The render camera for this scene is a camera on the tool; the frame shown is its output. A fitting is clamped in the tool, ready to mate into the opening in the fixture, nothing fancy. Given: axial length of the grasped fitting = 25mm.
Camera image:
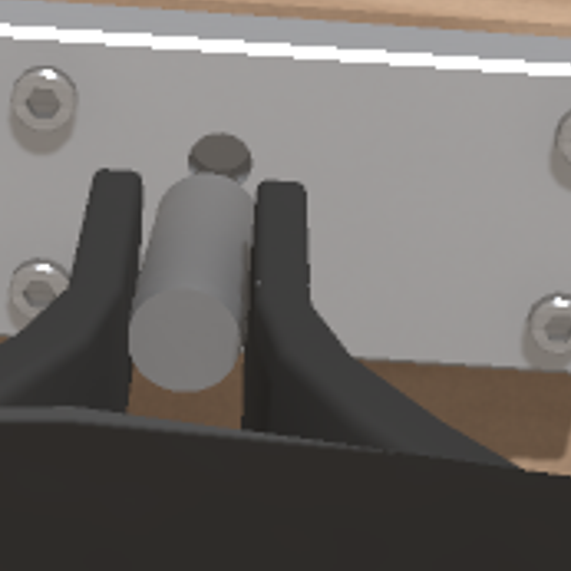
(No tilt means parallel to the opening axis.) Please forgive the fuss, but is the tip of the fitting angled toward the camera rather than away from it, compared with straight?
No
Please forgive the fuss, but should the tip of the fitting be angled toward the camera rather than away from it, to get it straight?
Yes
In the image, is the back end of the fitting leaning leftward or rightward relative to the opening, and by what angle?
Leftward, 2°
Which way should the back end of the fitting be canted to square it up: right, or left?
It should be canted right.
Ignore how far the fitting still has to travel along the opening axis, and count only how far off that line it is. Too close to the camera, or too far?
Too close.
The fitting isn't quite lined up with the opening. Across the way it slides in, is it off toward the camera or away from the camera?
toward
